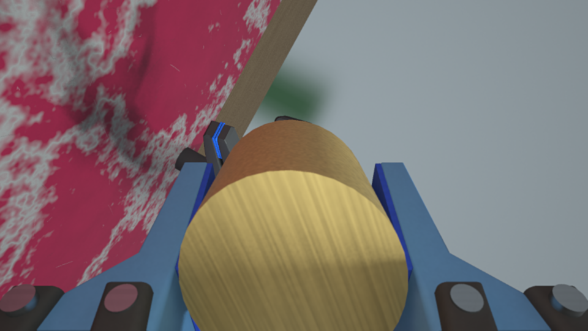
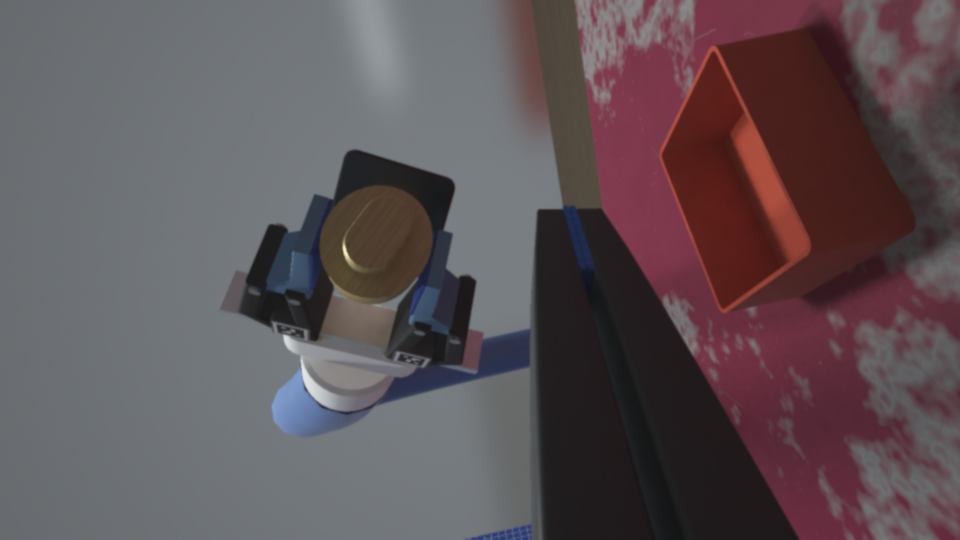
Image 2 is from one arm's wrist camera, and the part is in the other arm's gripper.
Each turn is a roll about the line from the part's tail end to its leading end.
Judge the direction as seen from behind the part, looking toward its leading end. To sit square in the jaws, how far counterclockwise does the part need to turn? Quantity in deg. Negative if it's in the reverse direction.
-20

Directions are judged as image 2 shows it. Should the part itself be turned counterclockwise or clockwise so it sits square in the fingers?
counterclockwise

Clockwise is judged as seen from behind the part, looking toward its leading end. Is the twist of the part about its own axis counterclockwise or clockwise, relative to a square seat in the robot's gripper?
counterclockwise
